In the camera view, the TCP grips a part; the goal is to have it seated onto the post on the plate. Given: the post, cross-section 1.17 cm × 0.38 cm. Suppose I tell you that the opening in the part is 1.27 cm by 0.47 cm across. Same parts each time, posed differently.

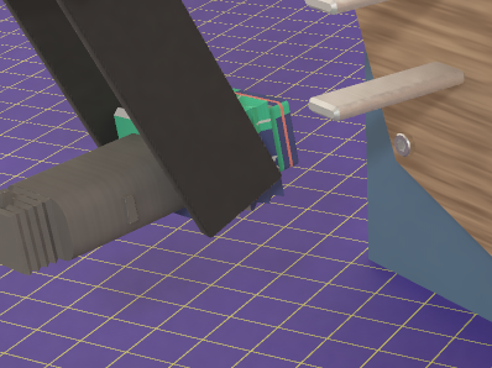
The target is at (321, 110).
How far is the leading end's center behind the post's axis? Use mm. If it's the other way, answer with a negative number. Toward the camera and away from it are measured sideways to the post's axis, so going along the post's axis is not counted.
-1.7

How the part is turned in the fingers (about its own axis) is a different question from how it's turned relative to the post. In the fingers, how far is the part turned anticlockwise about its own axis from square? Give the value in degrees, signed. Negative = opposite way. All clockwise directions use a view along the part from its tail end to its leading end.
5

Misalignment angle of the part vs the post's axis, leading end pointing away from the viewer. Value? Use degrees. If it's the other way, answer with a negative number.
2

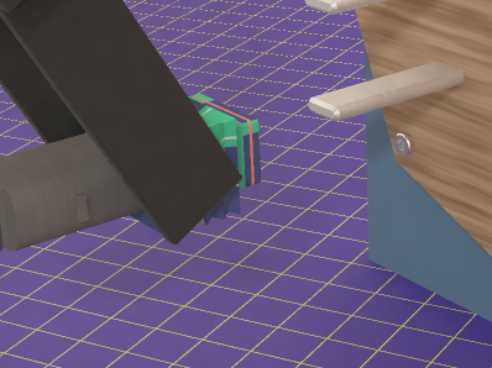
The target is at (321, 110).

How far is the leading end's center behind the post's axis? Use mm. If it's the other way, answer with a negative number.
0.0

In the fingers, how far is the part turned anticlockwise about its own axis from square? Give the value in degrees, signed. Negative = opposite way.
0

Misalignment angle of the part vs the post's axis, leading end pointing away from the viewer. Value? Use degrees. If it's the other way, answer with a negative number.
0

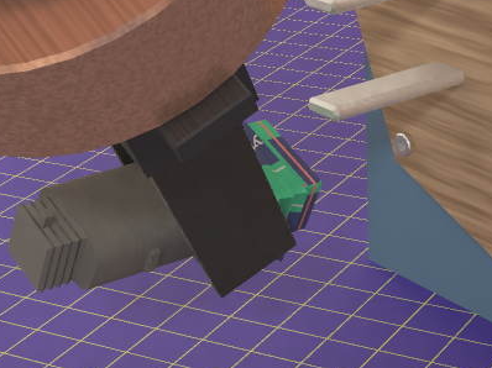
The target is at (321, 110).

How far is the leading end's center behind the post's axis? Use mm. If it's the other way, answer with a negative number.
8.0

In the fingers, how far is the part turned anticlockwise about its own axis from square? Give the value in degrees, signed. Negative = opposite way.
0

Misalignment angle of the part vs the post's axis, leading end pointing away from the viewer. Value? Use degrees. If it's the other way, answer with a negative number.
3

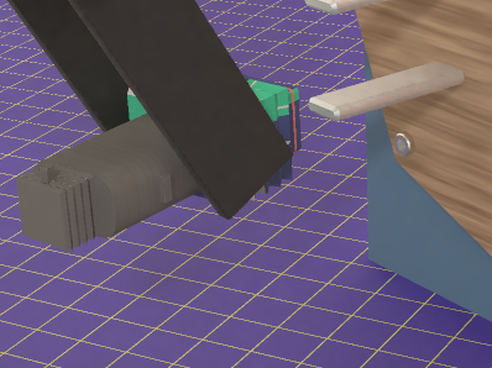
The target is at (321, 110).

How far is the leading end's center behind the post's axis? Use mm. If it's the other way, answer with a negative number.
6.8

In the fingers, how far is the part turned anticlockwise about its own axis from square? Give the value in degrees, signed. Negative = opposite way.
0

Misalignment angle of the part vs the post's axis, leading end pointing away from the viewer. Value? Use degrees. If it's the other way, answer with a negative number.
12

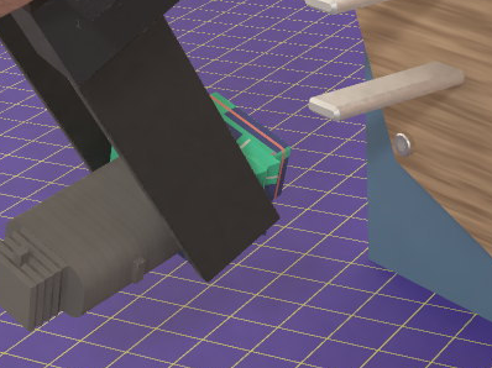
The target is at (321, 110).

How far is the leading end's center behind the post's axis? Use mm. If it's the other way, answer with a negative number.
-4.5

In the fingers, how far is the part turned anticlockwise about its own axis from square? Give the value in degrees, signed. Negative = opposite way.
-13

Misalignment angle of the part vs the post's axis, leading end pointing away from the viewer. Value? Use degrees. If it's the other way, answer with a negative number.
6

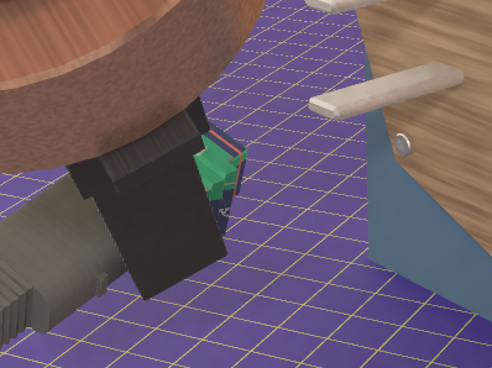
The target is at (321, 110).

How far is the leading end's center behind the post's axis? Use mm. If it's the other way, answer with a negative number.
3.5

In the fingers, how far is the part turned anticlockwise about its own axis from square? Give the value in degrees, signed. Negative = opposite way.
6

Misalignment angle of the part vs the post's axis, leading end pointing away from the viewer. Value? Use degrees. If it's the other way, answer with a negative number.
5

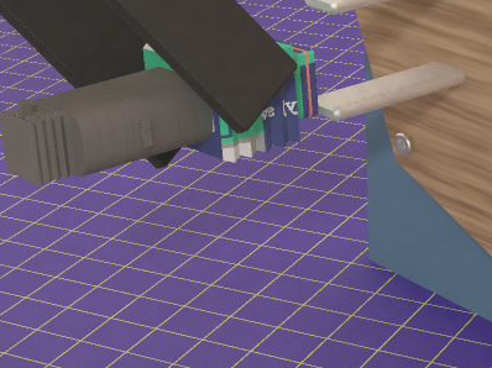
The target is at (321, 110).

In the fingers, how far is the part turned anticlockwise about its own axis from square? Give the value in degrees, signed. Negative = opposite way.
-24

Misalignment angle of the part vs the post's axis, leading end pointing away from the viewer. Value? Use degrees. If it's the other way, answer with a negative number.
0

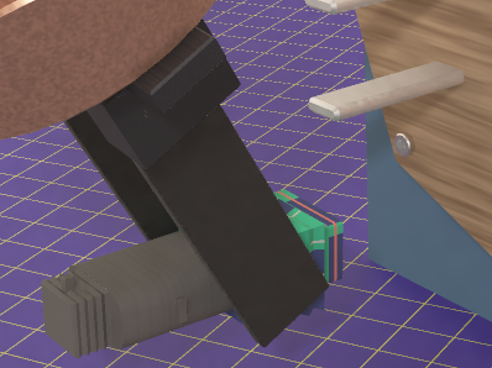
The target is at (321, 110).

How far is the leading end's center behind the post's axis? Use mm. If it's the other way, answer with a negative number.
15.4

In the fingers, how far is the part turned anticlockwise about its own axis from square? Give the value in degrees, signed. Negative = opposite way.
5

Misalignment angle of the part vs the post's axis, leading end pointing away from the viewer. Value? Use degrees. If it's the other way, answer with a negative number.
0
